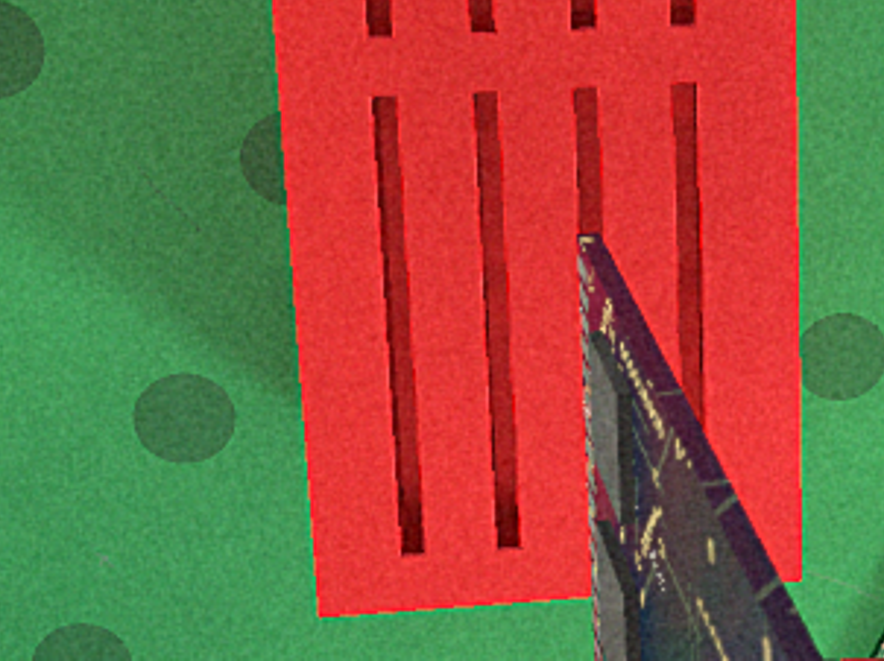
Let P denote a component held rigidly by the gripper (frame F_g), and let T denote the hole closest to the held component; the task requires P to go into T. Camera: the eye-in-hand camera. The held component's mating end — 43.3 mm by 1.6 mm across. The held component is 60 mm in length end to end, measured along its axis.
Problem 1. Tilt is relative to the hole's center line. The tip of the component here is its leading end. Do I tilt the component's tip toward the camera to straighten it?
Yes.
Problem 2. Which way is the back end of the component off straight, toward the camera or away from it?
Toward the camera, by 2°.
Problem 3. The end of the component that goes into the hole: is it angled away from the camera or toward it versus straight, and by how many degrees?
Away from the camera, 2°
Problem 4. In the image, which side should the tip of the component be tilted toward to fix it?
Right
